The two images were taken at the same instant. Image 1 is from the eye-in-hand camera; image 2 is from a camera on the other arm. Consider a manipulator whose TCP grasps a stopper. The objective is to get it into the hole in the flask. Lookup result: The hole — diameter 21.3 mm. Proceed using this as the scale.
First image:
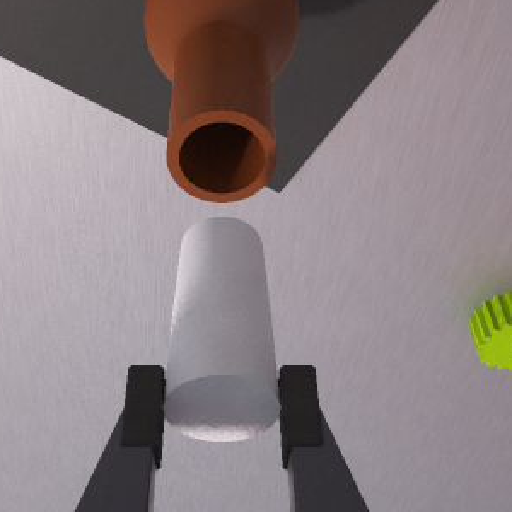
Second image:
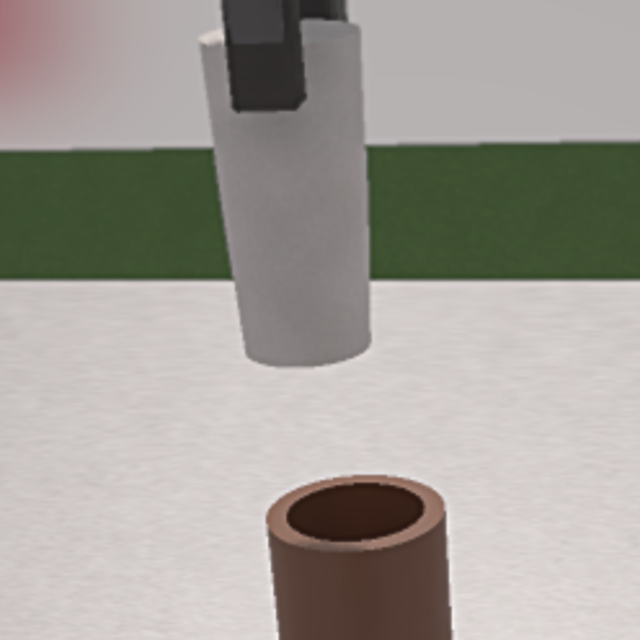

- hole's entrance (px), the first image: (221, 159)
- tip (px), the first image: (221, 247)
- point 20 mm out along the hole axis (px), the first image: (221, 211)
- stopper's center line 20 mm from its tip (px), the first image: (221, 313)
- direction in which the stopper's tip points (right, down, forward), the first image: [0.00, -0.74, 0.68]
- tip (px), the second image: (308, 346)
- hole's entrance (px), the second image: (355, 511)
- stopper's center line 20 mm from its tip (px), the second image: (295, 210)
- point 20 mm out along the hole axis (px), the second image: (345, 388)
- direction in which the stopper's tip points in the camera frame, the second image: [0.06, 0.90, 0.44]
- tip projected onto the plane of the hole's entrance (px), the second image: (323, 511)
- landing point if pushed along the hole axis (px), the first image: (221, 176)

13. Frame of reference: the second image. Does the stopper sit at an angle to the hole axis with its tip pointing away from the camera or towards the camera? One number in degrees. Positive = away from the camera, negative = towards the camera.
0

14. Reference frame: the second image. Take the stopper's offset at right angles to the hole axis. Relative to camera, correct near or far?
Near

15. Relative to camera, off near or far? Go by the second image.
Far
